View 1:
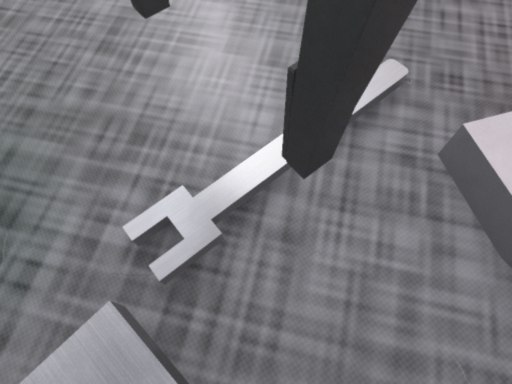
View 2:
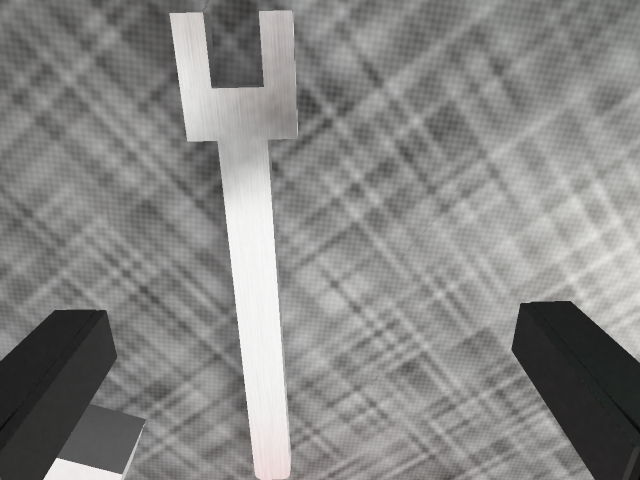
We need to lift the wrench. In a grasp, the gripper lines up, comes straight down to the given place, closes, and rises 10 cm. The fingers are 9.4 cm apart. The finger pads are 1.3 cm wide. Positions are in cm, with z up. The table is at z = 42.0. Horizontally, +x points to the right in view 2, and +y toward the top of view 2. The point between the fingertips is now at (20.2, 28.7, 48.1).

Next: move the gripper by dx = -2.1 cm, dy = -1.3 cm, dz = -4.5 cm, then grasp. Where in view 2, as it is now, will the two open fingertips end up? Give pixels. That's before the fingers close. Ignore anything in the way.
(112, 286) and (392, 281)

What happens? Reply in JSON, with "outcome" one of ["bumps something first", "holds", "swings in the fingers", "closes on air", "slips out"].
{"outcome": "closes on air"}

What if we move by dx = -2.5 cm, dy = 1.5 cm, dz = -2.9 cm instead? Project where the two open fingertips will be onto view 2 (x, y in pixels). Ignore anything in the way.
(51, 226) and (391, 221)
